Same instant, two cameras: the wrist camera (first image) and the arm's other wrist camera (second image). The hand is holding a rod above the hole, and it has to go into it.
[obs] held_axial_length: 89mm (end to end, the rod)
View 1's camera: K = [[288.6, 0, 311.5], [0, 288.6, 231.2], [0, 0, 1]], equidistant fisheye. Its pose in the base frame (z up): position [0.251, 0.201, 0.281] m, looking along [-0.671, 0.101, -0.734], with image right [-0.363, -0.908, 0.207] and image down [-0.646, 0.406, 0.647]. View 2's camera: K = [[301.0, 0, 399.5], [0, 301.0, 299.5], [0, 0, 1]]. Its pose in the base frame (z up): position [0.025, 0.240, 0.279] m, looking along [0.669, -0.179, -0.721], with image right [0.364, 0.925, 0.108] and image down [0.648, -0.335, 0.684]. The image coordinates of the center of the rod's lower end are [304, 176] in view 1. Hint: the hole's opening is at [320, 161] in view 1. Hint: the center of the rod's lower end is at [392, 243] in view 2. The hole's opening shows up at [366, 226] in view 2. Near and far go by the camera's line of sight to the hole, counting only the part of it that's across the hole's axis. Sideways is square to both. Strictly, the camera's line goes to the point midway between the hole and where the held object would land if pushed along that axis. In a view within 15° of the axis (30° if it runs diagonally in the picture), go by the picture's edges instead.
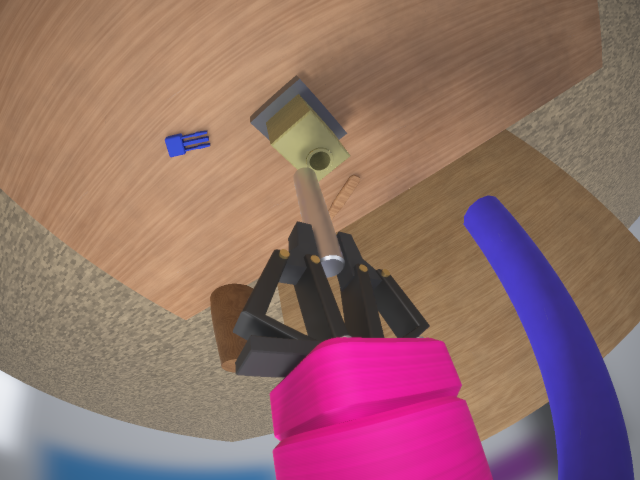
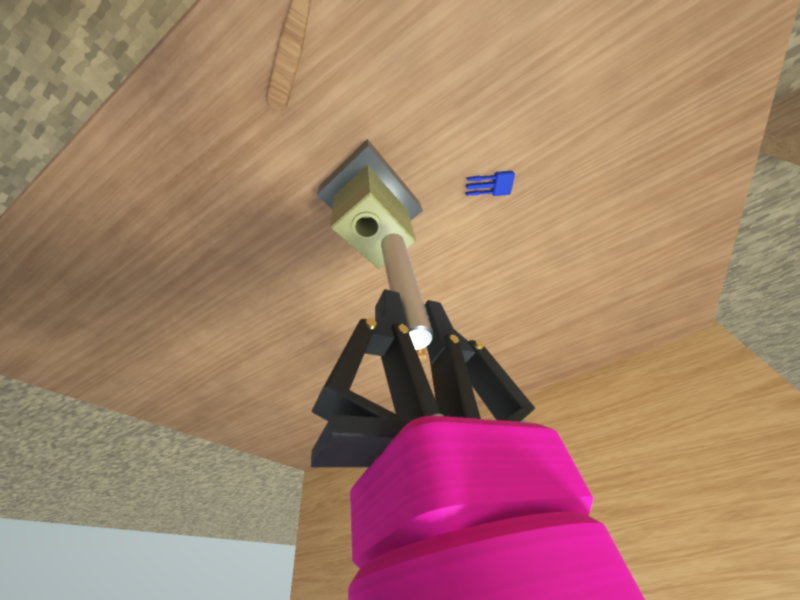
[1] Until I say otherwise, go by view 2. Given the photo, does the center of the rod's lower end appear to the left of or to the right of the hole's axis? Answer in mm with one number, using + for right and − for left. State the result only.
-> 17

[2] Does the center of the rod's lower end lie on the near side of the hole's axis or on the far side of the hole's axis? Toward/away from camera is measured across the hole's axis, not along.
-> far side

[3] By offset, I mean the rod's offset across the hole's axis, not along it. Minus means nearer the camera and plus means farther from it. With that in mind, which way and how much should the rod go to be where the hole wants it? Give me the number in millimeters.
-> -2 mm

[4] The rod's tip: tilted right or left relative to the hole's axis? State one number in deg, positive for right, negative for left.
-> -2.6

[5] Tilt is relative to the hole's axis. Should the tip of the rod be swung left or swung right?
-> It should be swung right.

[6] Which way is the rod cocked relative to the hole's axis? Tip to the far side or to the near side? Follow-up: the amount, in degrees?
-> 1.0° to the far side
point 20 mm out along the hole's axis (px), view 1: [326, 173]
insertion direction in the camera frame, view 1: [-0.21, -0.65, 0.73]
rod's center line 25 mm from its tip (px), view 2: [397, 263]
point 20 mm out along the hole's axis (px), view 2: [367, 241]
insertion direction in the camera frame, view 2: [-0.11, -0.68, 0.72]
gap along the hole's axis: 23 mm
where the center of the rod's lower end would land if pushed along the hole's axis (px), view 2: [389, 226]
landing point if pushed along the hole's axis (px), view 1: [299, 162]

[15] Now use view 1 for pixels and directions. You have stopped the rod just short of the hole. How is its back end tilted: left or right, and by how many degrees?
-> Left, 2.8°

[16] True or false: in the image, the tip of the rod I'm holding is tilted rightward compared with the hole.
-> True

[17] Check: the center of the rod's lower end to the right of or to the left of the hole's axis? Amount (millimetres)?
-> 16 mm left

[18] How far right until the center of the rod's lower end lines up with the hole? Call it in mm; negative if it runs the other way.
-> 16
